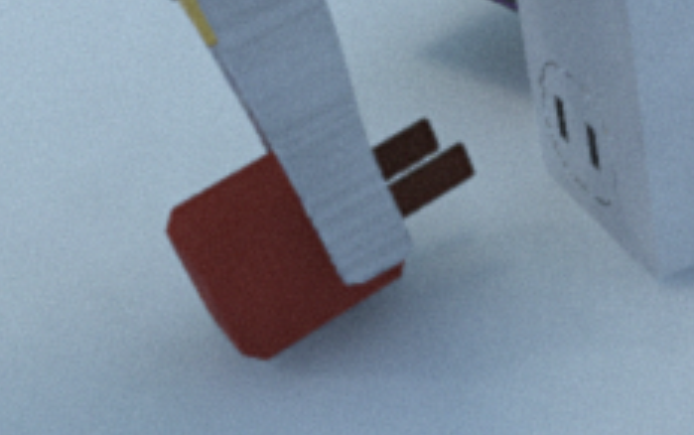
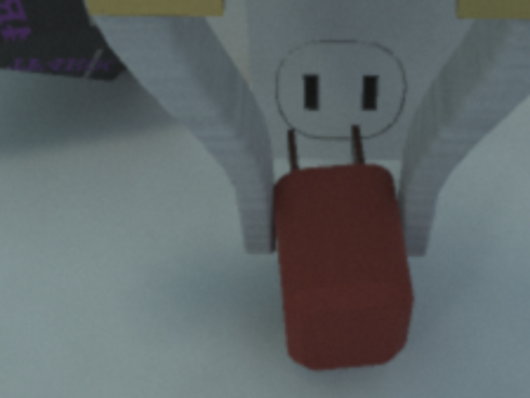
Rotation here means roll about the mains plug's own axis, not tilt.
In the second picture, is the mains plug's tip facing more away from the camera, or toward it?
away
